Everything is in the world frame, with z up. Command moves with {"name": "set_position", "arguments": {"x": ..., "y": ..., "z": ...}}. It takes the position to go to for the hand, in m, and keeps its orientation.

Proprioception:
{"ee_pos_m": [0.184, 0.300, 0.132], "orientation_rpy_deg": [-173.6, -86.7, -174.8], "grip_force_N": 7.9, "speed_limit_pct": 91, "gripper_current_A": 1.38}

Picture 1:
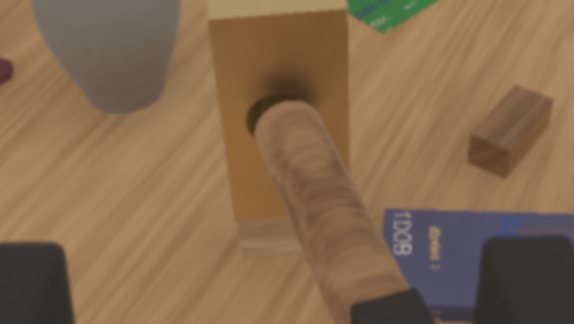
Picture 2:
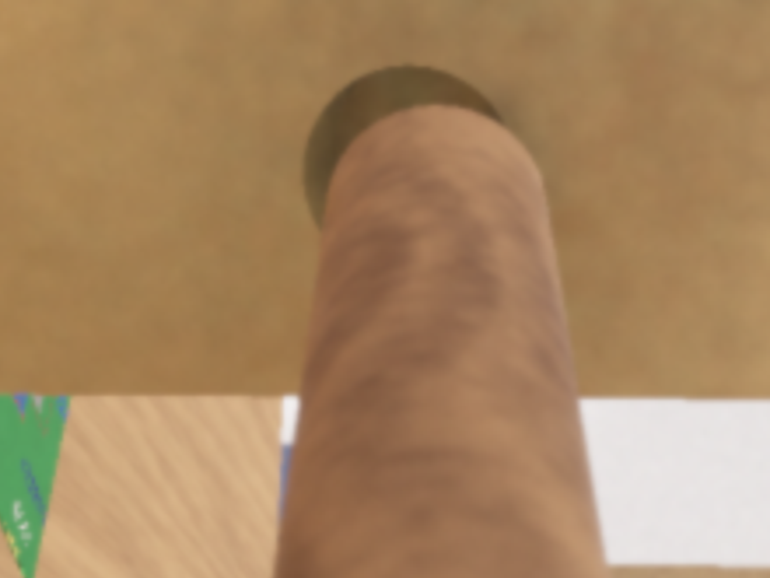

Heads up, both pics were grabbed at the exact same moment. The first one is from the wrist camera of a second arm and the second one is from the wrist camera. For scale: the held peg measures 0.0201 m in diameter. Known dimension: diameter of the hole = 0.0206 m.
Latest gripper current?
1.38 A
